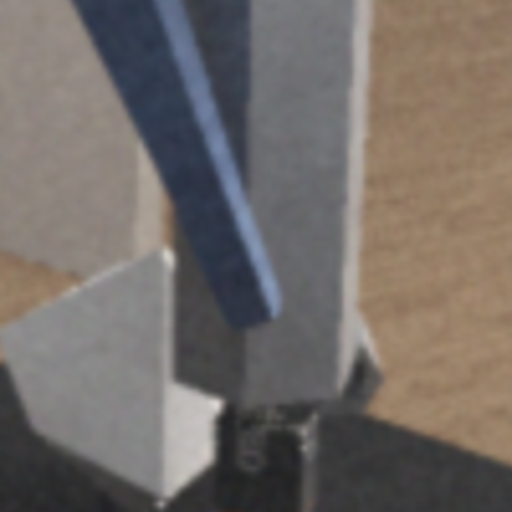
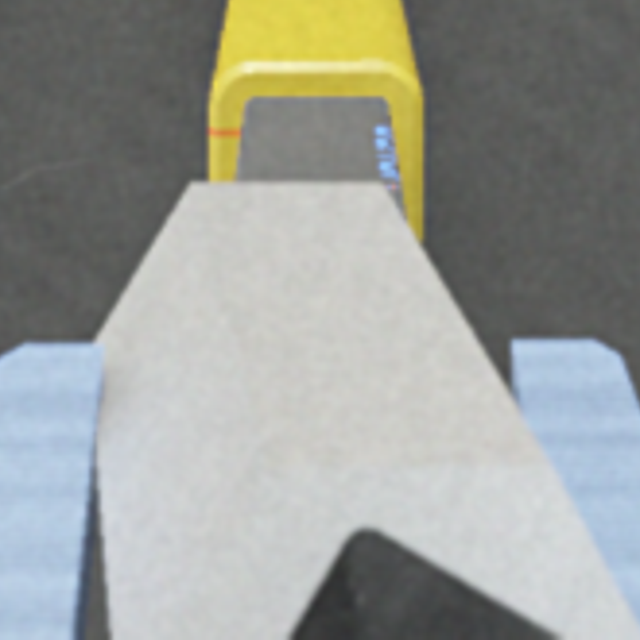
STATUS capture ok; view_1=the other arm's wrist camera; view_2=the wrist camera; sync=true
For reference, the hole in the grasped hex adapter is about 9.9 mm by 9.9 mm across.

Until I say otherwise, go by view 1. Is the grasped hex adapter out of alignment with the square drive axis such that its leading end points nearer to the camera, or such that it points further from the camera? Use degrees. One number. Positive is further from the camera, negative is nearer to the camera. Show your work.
If it were straight, the grasped hex adapter would be seen about 71° from end-on
It's seen about 66° from end-on
Its back end leans 71 - 66 = 5° nearer to the camera, so its leading end points further from the camera
Final answer: 5
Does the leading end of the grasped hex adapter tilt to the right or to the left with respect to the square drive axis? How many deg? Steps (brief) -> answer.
Leading end at (263, 372)
30 mm back along its center line: (270, 79)
If it were straight, that would be at (275, 71)
The difference has a component of 4.6 px to the left
At about 10.62 px/mm, that's 4.6 / 10.62 = 0.4 mm
Its back end leans asin(0.4 / 30) = 1° that way, so its leading end points to the right
Final answer: 1 degree right
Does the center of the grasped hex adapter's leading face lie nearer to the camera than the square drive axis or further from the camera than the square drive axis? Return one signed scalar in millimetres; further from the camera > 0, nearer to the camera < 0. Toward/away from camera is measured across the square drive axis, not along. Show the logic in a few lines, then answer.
View 1: leading end at (263, 372), square drive at (266, 411)
View 2: leading end at (281, 350), square drive at (318, 317)
Let g be the gap along the axis, d the offset away from view 1's camera, and s the offset to the right in view 1
s ≈ -0.4 mm
In view 1 it looks 4.0 mm out along the axis: 0.94 g + 0.34 d = 4.0
In view 2 it looks -1.9 mm across the axis (right is positive): -0.99 d - 0.14 s = -1.9
Solving: g = 3.5 mm, d = 2.0 mm
Final answer: 2.0
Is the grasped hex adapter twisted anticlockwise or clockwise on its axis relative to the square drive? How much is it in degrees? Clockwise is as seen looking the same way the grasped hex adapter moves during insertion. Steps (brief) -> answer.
Across its leading end, its midline runs from (197, 347) to (333, 398)
Matched to the square drive, that would run from (175, 364) to (353, 379)
So it's rolled about 32° clockwise
Final answer: 32 degrees clockwise
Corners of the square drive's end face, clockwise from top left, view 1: (228, 392), (319, 400), (306, 432), (211, 423)
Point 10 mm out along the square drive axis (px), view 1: (270, 316)
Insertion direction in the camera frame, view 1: [-0.02, 0.91, 0.41]
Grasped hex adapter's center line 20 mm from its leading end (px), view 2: (322, 471)
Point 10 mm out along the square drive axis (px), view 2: (319, 370)
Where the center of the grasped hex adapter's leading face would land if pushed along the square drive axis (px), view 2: (282, 331)
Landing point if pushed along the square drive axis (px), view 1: (262, 405)
